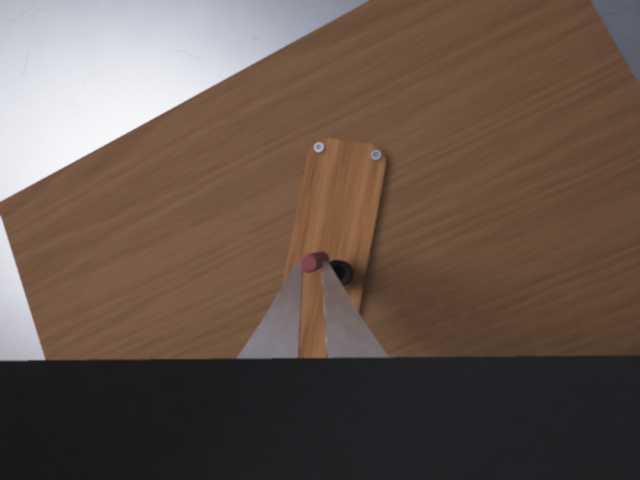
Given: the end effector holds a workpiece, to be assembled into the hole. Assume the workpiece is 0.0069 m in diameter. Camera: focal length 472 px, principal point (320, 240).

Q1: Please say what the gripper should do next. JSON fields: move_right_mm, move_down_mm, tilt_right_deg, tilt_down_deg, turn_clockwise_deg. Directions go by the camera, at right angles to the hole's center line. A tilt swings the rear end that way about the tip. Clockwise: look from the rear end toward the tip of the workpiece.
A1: {"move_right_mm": 5.7, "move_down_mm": 6.1, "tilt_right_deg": -5, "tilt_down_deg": -5, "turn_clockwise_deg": 0}

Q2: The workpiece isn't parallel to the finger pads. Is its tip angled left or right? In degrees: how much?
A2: right, 8°

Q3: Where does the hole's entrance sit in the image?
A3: (336, 273)

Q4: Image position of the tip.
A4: (321, 259)

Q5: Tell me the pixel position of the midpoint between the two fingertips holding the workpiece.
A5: (312, 266)

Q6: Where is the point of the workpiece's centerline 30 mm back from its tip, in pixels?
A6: (311, 262)

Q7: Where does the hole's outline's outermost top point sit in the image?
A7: (336, 264)

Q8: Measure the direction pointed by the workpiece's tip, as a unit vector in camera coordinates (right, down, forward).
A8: [0.13, 0.00, 0.99]

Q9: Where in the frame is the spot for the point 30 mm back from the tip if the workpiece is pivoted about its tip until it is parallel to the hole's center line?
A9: (304, 256)

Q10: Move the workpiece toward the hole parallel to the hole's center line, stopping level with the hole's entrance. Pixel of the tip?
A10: (324, 259)
